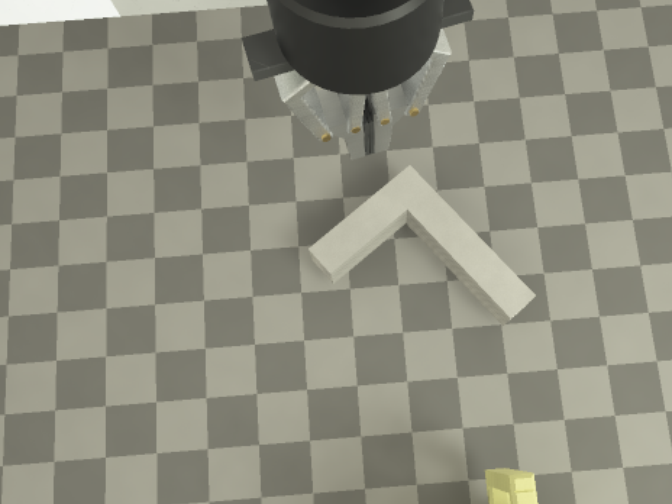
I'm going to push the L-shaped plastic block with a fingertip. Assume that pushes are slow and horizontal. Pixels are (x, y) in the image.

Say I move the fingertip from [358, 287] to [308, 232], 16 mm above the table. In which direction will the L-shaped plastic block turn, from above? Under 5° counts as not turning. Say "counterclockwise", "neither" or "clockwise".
clockwise
